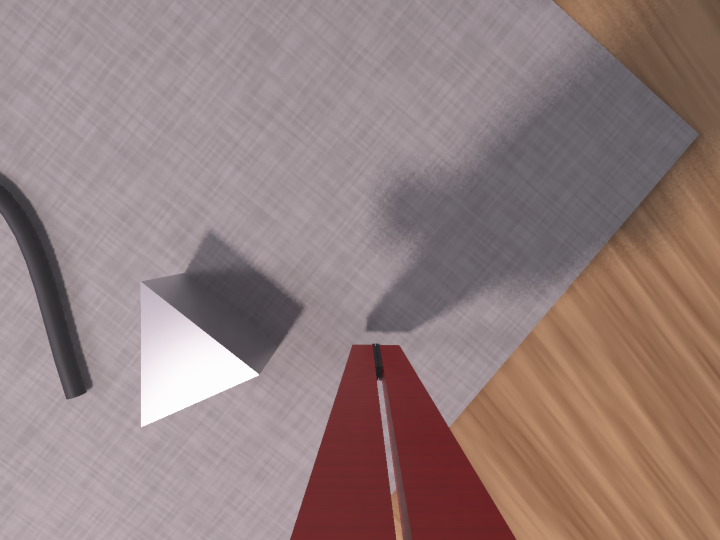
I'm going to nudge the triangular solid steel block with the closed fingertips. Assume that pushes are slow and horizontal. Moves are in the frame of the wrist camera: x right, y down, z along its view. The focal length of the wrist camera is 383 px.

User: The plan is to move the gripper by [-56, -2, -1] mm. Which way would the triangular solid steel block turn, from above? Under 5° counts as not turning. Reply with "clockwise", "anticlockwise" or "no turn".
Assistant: clockwise

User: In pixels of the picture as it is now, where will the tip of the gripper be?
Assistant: [228, 344]

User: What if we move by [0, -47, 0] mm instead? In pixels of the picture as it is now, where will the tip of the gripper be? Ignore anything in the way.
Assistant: [375, 227]

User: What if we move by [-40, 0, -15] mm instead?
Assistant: [261, 358]

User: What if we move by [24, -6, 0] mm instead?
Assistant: [438, 334]

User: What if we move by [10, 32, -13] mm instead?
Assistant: [405, 448]

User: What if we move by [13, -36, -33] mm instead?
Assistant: [423, 251]
